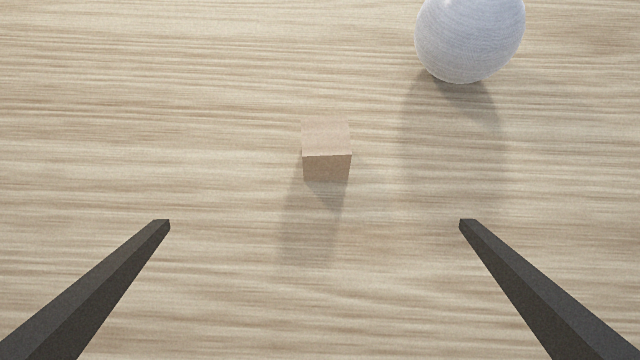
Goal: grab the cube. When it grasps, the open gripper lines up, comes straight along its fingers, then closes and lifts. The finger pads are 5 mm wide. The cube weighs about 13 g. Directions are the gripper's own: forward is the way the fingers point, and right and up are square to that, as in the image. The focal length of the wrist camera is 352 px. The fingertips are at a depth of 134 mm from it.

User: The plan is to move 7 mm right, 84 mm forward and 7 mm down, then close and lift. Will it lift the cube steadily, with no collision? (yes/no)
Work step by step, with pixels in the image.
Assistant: Open fingertips: [236, 170] and [415, 170]
Their height above the table: 7 mm
Way in: clear.
The fingers overlap it by 6 mm from their tips.
Width at the pads: 27 mm
Once gripped, the pads press on it head-on.
Weight: about 13 g
Center of mass: [325, 149]
The pads can hold that.
Answer: yes

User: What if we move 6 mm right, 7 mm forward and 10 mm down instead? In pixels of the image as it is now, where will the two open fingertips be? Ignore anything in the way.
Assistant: [195, 236] and [464, 236]

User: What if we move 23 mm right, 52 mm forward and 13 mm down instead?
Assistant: [255, 201] and [461, 201]

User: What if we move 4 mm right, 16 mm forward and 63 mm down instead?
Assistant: [208, 325] and [436, 324]

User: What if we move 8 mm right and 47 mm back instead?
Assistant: [130, 309] and [562, 307]
